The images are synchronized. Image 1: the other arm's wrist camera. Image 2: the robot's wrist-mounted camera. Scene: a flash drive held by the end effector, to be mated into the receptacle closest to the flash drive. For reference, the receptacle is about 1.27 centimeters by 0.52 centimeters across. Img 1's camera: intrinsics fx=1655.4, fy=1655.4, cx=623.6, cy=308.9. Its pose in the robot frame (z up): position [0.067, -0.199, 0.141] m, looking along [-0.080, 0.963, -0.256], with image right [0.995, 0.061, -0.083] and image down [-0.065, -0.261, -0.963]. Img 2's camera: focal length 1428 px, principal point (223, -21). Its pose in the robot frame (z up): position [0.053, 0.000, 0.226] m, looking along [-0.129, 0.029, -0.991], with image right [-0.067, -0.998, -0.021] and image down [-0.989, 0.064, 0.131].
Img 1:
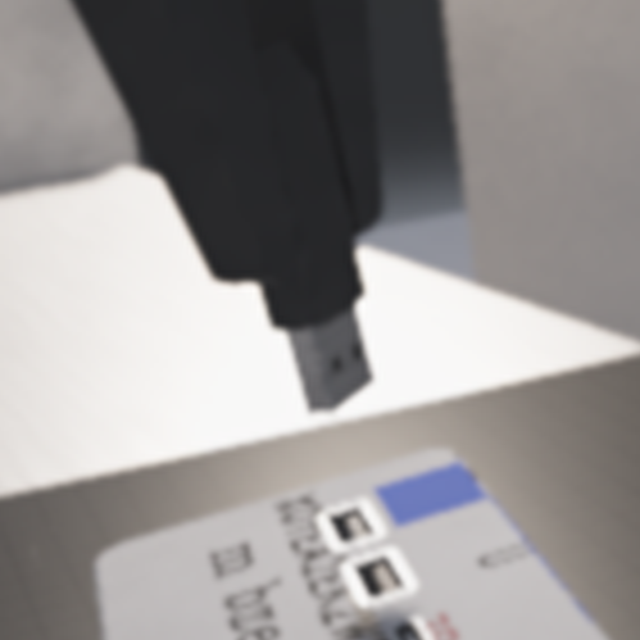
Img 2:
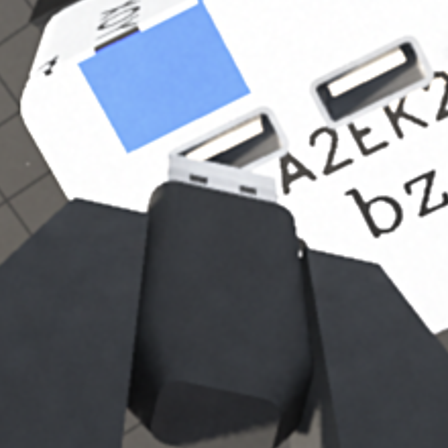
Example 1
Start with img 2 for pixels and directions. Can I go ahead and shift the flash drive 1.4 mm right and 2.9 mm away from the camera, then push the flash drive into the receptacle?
No. Roll the flash drive 40° counterclockwise, as seen from its tail end. Then make that move, and slide it straight in.
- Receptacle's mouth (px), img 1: (350, 525)
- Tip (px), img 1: (342, 399)
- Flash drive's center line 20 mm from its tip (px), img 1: (305, 255)
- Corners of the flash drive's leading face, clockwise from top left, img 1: (305, 417), (350, 385), (379, 382), (334, 415)
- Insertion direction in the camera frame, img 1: [0.19, 0.94, 0.29]
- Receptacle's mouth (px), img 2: (227, 151)
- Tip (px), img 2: (218, 183)
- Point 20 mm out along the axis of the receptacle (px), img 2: (234, 217)
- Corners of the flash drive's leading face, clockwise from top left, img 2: (169, 152), (277, 176), (267, 213), (159, 190)
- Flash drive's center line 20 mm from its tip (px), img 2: (217, 264)
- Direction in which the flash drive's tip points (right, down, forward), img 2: [0.00, -0.25, 0.97]
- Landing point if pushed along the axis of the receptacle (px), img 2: (214, 130)
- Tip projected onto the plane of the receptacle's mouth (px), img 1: (373, 517)

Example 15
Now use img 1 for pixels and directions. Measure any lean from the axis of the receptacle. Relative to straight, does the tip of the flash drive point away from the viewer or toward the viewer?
toward

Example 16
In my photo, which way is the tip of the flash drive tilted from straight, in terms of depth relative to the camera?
Toward the camera
